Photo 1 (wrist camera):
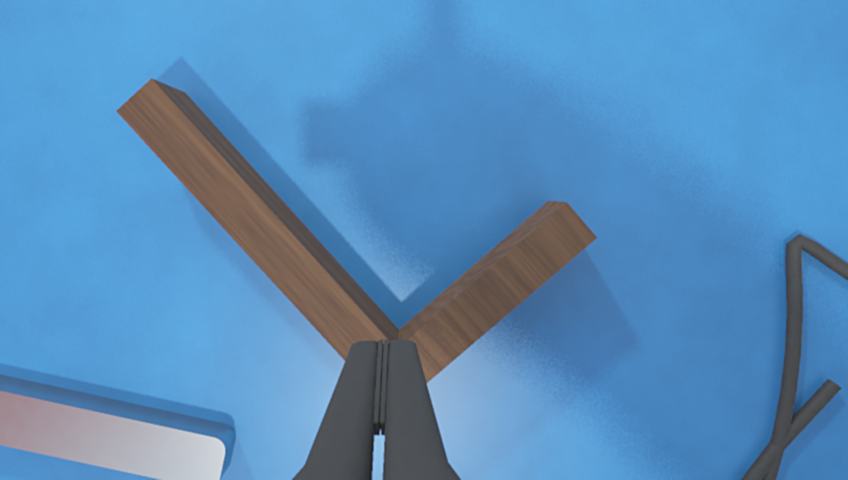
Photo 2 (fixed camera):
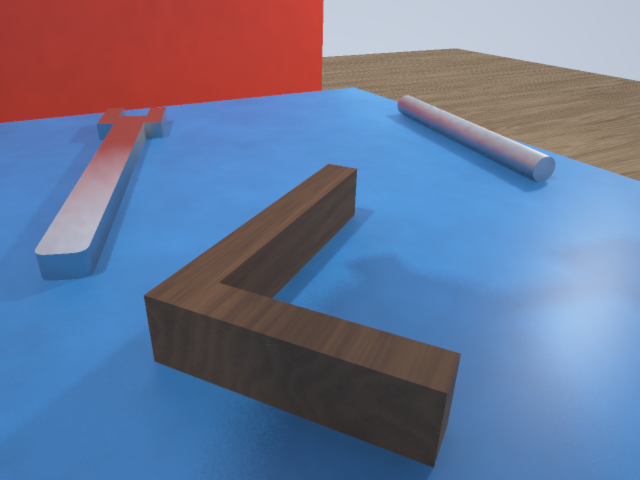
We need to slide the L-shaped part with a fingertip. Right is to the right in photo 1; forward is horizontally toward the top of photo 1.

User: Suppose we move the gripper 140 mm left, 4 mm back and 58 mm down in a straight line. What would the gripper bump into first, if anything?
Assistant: Nothing
